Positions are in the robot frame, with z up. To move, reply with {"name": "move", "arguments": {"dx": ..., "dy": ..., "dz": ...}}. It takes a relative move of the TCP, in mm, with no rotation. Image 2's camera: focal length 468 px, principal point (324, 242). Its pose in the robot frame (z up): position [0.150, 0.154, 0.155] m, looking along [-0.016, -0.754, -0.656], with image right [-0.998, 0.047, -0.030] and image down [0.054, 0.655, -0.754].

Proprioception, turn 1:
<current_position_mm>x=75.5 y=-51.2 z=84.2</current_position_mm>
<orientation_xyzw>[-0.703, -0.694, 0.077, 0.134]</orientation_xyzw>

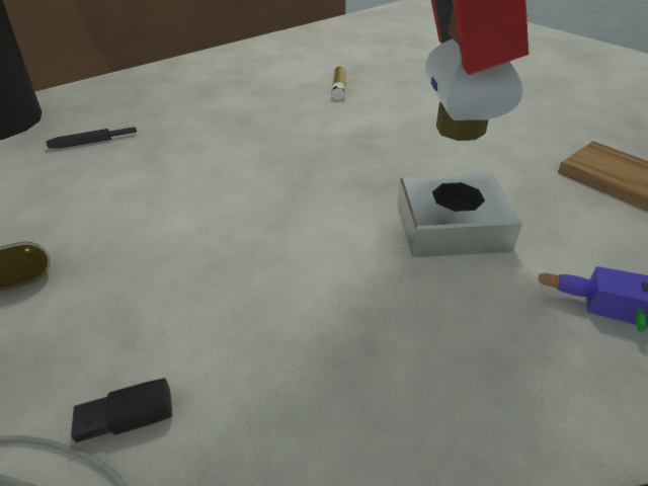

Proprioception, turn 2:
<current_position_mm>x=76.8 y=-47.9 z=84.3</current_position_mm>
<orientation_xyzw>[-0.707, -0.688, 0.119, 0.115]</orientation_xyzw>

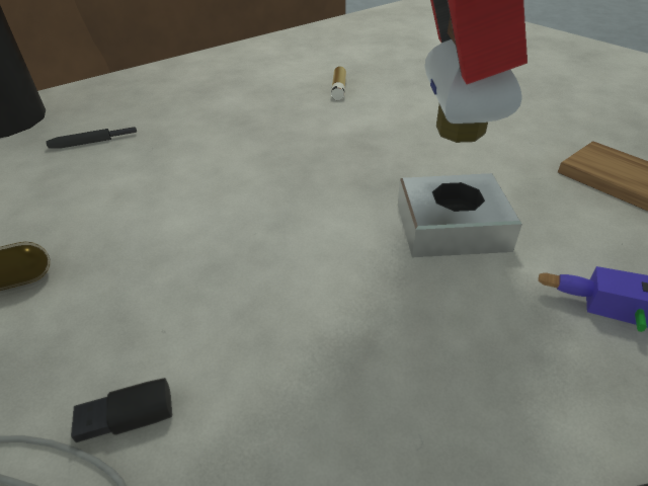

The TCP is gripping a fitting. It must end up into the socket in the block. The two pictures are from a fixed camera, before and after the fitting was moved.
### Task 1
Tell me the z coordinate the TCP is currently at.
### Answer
84.3 mm

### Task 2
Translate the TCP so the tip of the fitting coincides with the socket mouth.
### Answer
{"name": "move", "arguments": {"dx": 0.8, "dy": 15.6, "dz": -27.1}}

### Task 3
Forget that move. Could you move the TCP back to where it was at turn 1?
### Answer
{"name": "move", "arguments": {"dx": -1.3, "dy": -3.3, "dz": -0.1}}

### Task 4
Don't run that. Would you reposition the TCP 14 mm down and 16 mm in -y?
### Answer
{"name": "move", "arguments": {"dx": 0.0, "dy": -16.0, "dz": -14.0}}
